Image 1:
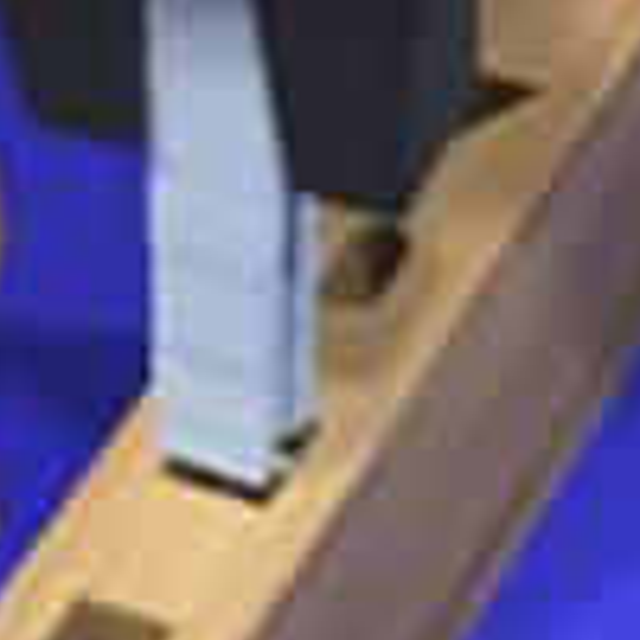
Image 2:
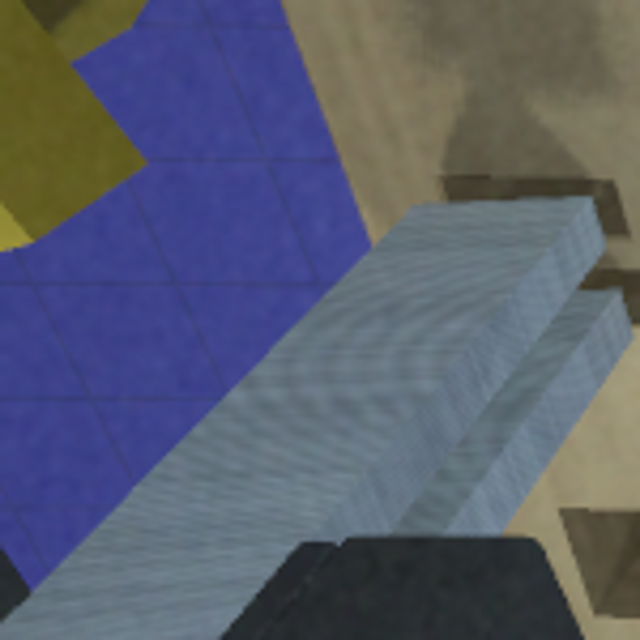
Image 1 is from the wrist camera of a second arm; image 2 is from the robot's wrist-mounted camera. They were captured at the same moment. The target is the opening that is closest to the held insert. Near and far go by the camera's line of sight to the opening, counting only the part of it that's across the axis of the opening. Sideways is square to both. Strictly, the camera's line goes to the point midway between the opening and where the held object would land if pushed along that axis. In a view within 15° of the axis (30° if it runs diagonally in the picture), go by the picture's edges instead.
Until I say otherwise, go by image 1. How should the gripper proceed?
Swing the held insert's back end 6° left and 2° to the far side, pivoting on its tip. Then push it straight in.
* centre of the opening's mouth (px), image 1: (238, 449)
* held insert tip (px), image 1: (234, 433)
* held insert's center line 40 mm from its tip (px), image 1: (235, 103)
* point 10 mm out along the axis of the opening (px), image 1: (226, 371)
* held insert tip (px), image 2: (530, 269)
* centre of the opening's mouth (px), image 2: (548, 254)
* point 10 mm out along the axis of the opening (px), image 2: (467, 335)
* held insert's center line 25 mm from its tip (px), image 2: (346, 493)
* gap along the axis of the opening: 2.0 mm
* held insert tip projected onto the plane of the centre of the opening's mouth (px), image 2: (545, 253)
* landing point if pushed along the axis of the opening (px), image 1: (236, 448)
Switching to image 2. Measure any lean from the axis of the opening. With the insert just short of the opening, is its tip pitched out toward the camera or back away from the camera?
Back away from the camera
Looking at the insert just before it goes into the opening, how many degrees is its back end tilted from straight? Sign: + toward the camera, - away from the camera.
+6°
